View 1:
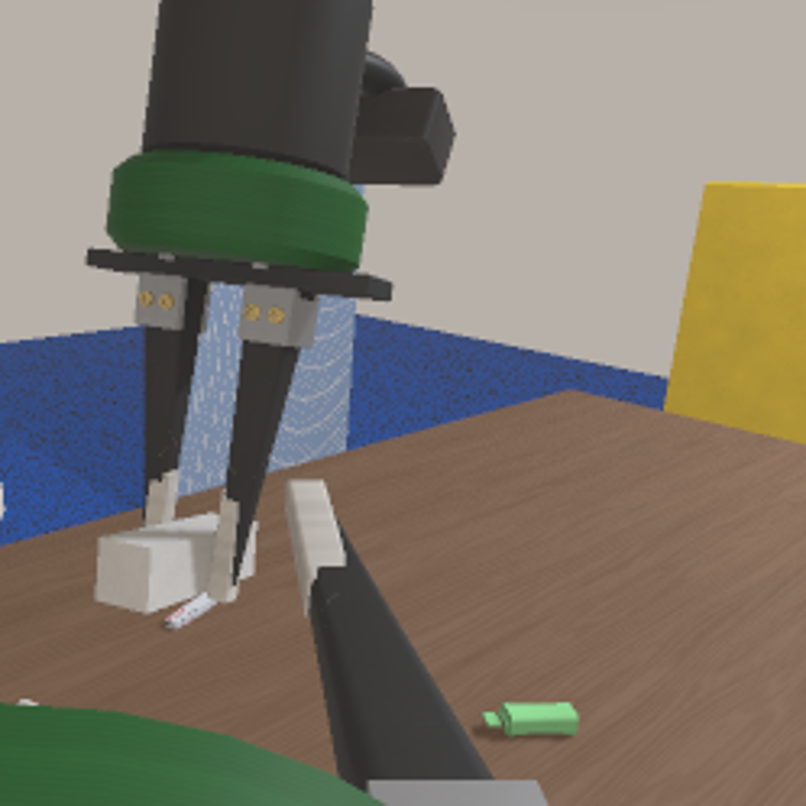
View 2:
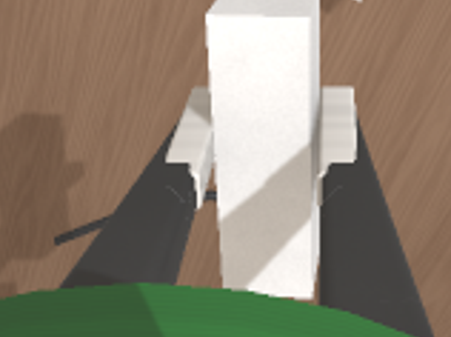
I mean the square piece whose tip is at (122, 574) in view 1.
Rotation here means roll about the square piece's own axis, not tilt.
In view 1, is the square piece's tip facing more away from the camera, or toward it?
toward

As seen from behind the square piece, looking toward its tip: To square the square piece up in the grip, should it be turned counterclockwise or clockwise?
counterclockwise

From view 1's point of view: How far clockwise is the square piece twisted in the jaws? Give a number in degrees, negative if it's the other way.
-5

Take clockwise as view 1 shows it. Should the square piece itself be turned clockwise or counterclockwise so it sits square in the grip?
clockwise
